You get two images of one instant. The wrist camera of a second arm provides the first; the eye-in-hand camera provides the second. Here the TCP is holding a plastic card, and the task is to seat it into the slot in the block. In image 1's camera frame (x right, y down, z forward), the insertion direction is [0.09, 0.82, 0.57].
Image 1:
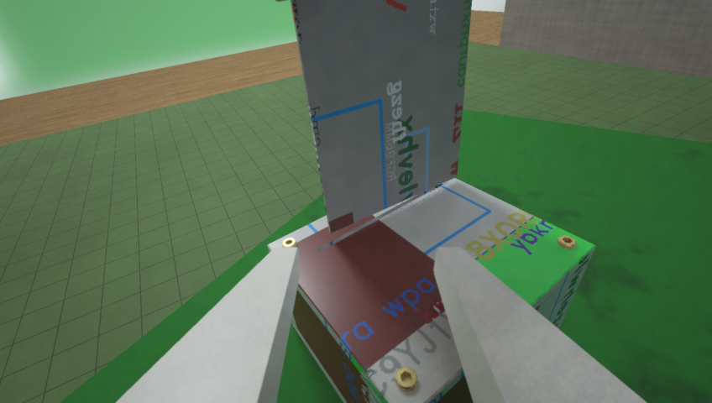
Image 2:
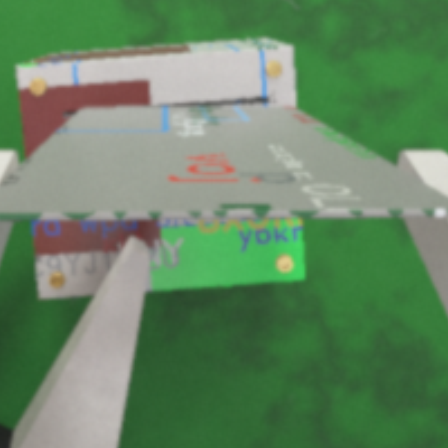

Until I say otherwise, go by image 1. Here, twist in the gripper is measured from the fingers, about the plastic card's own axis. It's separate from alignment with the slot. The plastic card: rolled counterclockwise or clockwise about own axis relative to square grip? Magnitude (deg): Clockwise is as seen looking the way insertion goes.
0 degrees
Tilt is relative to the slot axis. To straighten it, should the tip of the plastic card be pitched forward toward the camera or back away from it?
The tip should be pitched back away from the camera.
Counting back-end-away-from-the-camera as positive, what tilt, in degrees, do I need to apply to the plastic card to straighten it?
-2 degrees
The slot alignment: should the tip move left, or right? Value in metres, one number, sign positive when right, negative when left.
-0.0045
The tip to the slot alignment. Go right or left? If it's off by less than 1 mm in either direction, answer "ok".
left
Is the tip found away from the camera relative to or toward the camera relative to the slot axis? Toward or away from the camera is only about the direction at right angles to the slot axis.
away
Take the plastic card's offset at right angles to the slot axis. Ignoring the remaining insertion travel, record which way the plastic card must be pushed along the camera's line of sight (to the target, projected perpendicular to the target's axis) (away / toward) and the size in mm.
Toward, 3.4 mm
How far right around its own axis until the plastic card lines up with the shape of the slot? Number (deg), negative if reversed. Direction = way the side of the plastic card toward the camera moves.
4
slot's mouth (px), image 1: x=386, y=213
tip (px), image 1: x=398, y=202
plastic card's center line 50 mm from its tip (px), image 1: x=395, y=44
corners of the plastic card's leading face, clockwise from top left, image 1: x=333, y=230, x=452, y=177, x=454, y=178, x=334, y=232
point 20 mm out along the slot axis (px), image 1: x=383, y=162
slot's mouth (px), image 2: x=166, y=107
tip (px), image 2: x=187, y=107
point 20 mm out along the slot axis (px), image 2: x=165, y=121
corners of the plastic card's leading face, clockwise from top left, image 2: x=88, y=106, x=286, y=105, x=286, y=109, x=88, y=110
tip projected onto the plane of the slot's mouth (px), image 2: x=187, y=106
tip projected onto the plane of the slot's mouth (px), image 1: x=398, y=207
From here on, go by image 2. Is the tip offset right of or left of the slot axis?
right
